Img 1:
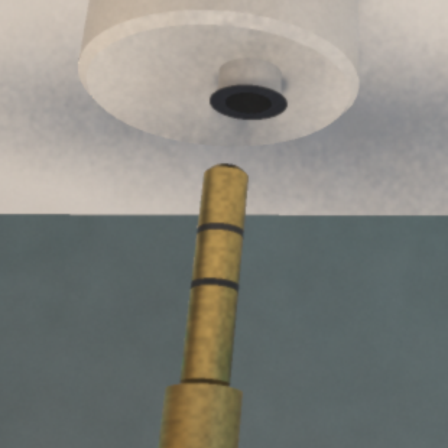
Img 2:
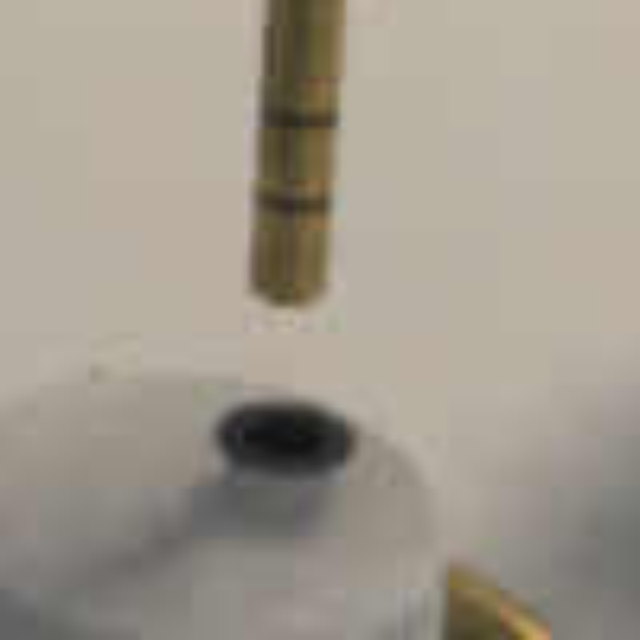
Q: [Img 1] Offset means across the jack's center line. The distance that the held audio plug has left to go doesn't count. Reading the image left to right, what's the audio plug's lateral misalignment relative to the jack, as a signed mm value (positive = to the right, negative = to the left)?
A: -2 mm
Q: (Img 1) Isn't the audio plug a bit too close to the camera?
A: Yes
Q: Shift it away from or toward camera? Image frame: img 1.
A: Away
